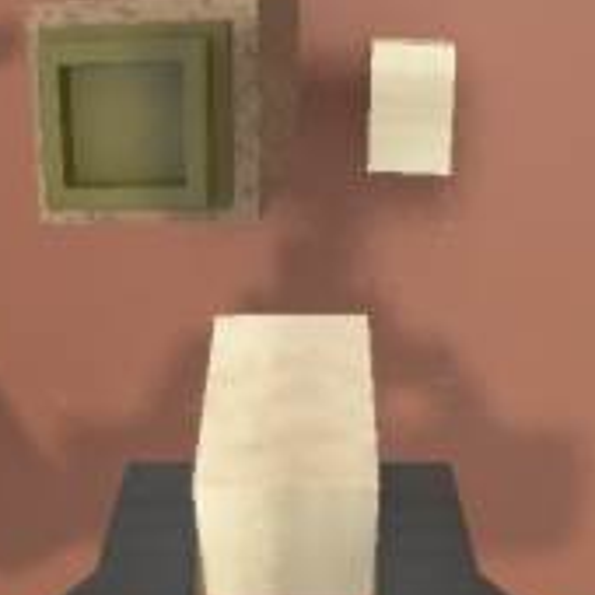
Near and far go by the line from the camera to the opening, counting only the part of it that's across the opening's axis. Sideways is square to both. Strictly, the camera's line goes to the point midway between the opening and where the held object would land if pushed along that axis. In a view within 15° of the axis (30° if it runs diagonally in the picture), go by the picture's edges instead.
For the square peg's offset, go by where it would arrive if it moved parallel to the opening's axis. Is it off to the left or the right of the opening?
right
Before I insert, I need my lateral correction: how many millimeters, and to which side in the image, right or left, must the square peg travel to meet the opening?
38.8 mm, left
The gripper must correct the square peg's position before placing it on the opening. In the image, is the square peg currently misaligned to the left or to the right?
To the right
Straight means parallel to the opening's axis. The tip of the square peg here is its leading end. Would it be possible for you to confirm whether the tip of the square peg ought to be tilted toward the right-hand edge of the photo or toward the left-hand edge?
It ought to be tilted toward the right-hand edge.
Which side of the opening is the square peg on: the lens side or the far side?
the far side
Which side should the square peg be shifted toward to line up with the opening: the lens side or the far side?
the lens side
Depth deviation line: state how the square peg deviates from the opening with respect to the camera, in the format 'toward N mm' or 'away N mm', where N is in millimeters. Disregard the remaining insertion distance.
away 7.9 mm
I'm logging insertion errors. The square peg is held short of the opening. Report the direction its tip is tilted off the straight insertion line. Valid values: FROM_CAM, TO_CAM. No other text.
TO_CAM
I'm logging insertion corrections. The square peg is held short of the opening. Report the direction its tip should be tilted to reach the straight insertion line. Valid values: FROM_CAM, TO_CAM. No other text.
FROM_CAM
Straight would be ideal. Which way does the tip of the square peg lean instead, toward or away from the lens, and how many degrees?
Toward the lens, 11°
